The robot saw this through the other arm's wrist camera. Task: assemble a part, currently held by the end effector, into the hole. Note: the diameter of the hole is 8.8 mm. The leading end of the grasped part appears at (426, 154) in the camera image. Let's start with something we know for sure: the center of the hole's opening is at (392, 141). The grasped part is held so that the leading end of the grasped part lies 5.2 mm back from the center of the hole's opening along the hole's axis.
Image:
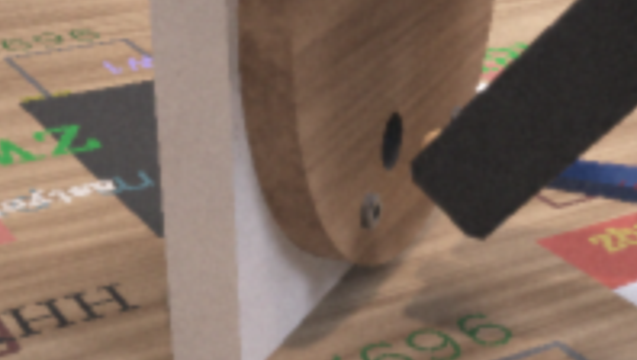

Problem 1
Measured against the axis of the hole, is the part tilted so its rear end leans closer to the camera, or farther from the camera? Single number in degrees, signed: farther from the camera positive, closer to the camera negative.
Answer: 1

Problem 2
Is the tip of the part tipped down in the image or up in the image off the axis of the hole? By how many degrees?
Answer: 1 deg down
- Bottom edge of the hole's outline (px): (387, 170)
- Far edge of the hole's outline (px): (402, 142)
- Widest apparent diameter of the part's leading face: 43 px
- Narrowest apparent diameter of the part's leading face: 12 px
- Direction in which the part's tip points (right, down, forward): [-0.95, -0.15, 0.28]
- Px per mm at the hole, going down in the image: 6.8
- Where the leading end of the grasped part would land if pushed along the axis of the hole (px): (393, 149)
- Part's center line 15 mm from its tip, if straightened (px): (524, 169)
